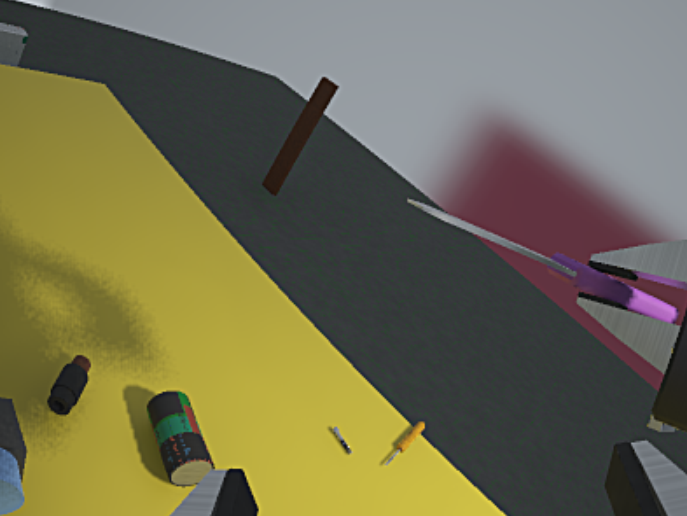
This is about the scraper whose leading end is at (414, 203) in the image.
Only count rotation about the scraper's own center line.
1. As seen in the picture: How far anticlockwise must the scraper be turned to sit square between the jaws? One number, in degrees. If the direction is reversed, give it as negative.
10

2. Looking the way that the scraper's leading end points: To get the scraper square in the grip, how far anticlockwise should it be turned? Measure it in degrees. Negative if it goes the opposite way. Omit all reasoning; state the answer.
-10

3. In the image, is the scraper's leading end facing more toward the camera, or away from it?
Toward

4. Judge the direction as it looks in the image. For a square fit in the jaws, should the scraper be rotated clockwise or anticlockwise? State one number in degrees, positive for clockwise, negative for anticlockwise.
-10

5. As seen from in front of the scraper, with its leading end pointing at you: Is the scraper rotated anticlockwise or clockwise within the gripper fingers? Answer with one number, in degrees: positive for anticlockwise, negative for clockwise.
-10
